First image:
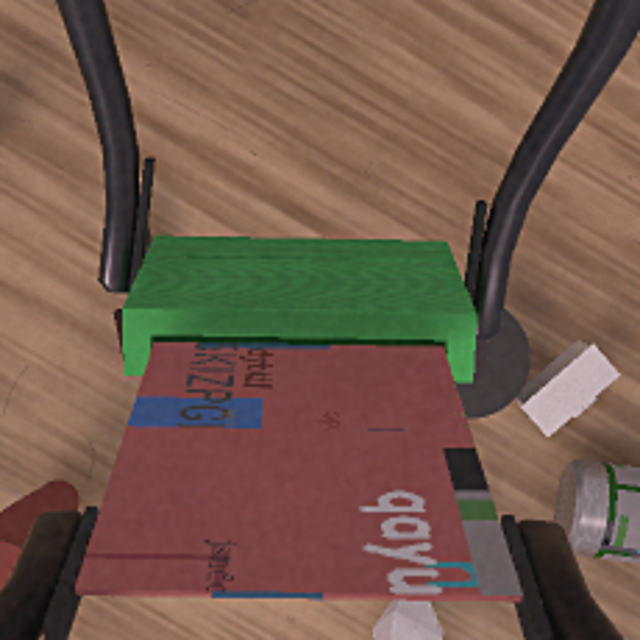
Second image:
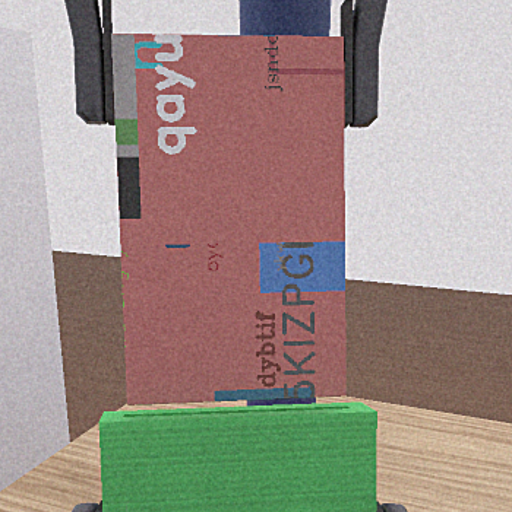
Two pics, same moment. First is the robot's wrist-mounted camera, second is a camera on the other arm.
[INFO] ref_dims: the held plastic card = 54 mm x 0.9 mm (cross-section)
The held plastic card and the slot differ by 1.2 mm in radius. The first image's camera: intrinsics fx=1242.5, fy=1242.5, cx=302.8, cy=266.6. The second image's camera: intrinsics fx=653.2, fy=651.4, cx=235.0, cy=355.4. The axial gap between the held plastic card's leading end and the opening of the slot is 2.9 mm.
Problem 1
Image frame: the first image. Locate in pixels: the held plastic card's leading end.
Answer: (298,346)
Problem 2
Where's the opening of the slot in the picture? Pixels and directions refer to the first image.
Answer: (299,345)
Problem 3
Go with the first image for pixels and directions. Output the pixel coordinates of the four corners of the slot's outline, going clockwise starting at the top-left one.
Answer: (149,335), (448,340), (447,356), (150,351)
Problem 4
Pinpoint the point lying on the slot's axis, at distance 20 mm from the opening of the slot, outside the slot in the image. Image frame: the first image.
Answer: (298,386)
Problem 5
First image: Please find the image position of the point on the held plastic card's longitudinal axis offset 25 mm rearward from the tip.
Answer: (298,398)
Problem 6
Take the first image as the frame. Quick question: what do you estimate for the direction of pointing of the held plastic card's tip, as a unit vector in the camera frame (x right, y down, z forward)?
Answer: [0.00, -0.29, 0.96]
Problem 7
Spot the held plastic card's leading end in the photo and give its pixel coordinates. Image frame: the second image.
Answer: (238,400)
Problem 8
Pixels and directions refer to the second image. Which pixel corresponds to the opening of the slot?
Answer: (237,411)
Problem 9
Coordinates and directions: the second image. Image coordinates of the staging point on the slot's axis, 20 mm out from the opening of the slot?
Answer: (236,331)
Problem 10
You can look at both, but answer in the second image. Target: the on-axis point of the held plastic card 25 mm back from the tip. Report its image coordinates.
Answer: (235,298)
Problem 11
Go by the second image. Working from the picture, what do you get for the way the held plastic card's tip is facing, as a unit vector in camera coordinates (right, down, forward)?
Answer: [0.02, 0.99, 0.11]
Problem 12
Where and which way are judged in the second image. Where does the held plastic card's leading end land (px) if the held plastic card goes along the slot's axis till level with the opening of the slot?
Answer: (238,412)
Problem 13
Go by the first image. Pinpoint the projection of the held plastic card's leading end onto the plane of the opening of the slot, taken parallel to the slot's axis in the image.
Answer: (298,340)
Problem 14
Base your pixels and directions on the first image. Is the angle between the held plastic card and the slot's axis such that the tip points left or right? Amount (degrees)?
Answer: 0°
